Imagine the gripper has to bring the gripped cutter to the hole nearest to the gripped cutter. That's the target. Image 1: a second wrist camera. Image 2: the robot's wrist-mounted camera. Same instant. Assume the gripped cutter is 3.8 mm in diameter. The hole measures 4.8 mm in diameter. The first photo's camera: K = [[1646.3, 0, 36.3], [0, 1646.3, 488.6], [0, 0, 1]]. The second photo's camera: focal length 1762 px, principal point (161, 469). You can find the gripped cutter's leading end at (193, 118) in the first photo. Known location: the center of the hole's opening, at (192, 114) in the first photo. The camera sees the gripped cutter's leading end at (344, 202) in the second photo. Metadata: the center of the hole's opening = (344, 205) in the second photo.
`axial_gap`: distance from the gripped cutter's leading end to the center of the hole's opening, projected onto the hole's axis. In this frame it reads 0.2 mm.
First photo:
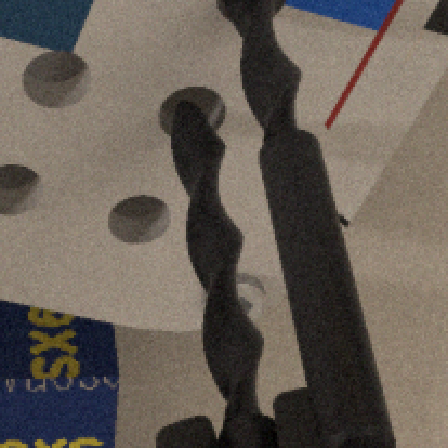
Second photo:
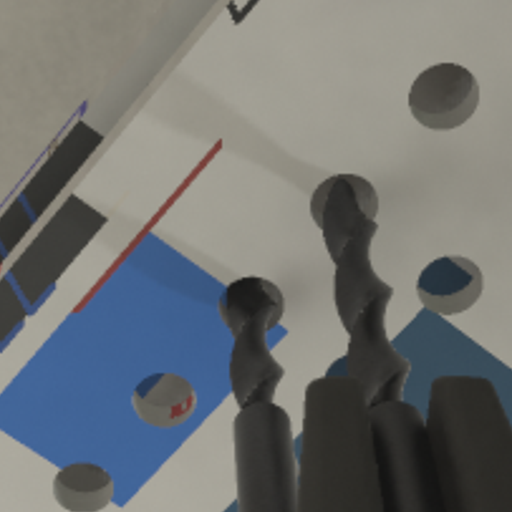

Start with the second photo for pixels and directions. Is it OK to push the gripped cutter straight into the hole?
Yes. It's lined up and straight, so guide it straight in.
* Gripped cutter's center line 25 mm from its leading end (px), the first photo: (239, 374)
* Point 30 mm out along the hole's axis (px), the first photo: (249, 430)
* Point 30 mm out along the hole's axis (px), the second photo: (390, 432)
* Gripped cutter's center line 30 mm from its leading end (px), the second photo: (391, 429)
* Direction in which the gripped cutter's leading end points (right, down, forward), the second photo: [0.00, -0.55, 0.84]
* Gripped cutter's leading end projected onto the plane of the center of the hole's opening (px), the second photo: (344, 201)
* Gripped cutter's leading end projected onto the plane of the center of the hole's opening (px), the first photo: (193, 117)
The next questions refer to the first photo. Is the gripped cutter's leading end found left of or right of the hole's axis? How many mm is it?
0.0 mm
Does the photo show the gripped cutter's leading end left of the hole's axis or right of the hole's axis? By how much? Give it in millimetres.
0.0 mm
